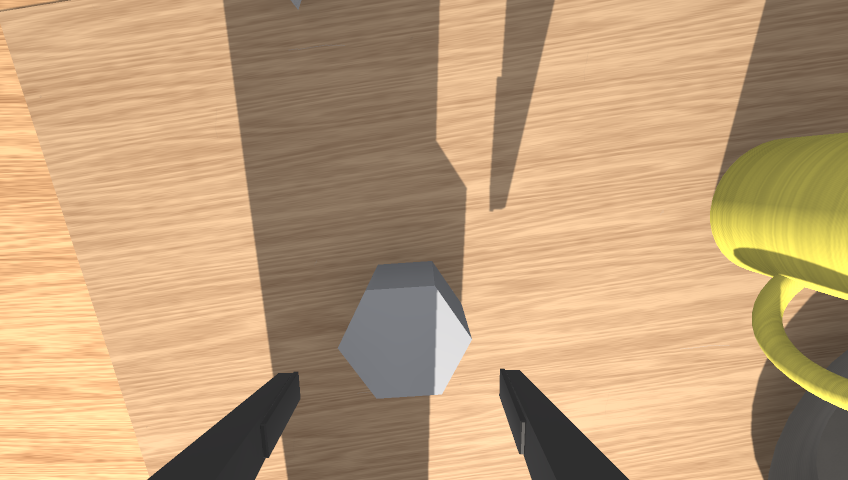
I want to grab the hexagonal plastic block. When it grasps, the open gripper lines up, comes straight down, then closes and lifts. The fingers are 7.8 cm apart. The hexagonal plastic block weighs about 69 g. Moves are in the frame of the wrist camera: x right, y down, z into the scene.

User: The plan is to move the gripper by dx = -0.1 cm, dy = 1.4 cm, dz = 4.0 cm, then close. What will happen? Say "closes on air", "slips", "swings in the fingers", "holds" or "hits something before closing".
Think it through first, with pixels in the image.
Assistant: Open fingertips: (325, 381) and (481, 379)
Their height above the table: 1.0 cm
Way in: clear.
Between the pads: nothing. They close 0.4 cm to the side of it.
Answer: closes on air

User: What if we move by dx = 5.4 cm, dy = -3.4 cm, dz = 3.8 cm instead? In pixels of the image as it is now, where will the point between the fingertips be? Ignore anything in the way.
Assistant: (513, 284)

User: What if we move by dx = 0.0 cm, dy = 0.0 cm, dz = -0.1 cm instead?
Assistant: (399, 383)

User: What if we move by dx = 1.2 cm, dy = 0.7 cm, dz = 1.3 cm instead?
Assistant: (430, 387)

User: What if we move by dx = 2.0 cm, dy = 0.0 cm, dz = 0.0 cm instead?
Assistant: (449, 383)

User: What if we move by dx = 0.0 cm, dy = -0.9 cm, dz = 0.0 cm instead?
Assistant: (399, 359)

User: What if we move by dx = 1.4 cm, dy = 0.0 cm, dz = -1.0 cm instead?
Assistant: (436, 394)
